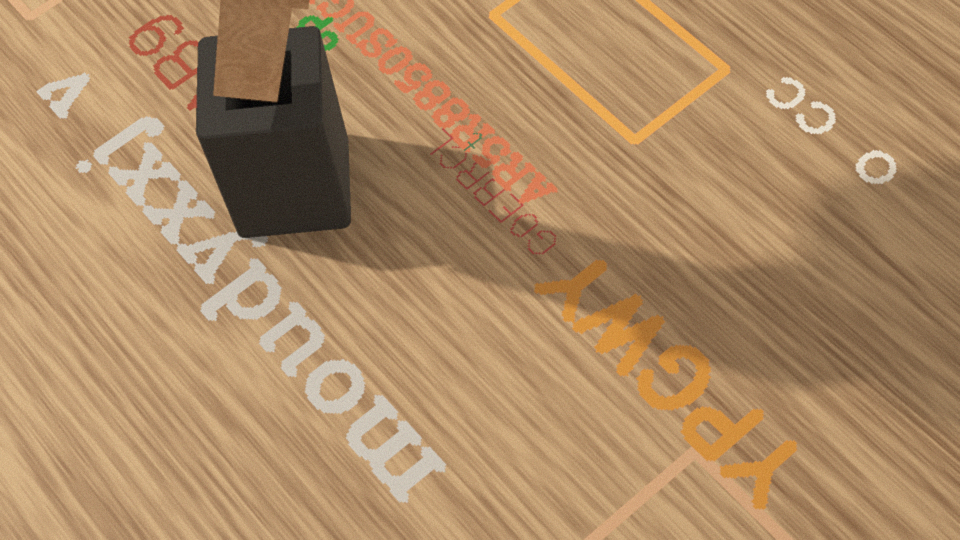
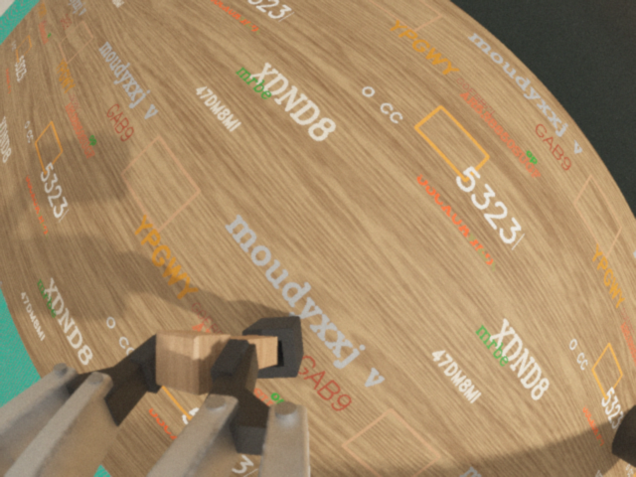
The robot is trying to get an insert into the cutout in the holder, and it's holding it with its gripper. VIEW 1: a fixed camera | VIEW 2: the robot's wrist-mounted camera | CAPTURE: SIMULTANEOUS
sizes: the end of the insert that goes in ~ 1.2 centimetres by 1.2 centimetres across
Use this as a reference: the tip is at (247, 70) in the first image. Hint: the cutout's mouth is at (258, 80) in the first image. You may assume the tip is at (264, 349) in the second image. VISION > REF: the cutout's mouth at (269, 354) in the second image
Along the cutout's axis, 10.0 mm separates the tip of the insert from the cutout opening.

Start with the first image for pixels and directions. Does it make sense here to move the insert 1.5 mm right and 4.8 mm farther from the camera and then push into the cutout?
Not yet. Swing the insert's back end 11 deg left and 14 deg farther from the camera, pivoting on its tip. Turn it 4 deg counterclockwise, as seen from its back end. Then make that move, and slide it straight in.
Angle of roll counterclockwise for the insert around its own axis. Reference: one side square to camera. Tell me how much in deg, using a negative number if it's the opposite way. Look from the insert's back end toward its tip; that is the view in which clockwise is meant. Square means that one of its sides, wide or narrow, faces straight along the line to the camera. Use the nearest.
2
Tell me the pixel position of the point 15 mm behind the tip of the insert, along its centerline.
(251, 32)
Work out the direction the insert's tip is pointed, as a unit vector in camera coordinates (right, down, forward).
[-0.19, 0.33, 0.92]
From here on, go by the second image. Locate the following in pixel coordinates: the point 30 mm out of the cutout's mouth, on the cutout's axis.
(255, 374)
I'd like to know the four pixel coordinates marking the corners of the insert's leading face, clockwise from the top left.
(252, 335), (277, 336), (276, 363), (252, 361)
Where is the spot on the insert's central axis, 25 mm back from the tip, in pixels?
(234, 354)
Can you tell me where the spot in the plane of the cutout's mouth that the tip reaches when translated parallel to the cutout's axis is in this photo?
(268, 344)
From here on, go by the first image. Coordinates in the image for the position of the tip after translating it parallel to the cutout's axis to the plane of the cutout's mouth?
(257, 100)
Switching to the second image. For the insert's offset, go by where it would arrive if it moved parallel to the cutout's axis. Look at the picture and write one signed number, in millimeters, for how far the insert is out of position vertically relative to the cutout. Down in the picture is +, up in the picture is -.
-5.0 mm
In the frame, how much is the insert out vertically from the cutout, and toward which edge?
5.0 mm, toward the top edge
